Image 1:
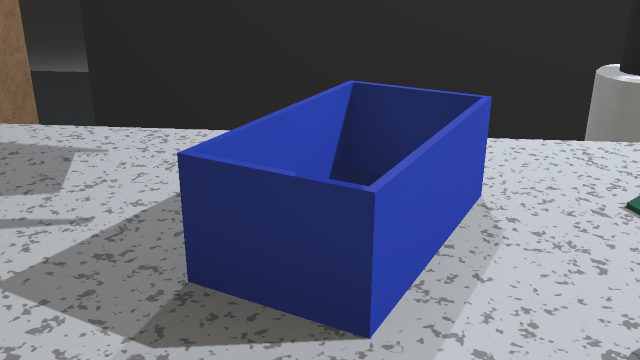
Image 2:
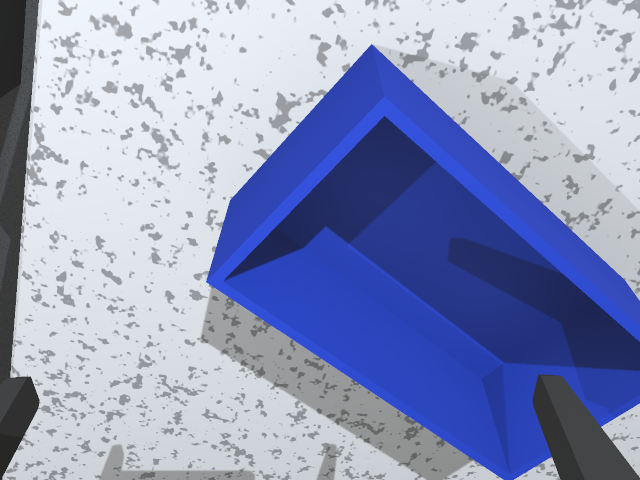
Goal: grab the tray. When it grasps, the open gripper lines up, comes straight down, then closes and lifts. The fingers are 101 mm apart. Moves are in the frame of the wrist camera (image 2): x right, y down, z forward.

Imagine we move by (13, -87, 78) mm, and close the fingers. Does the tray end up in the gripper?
No.

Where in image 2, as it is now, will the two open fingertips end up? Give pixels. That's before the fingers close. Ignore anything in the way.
(185, 69) and (490, 65)
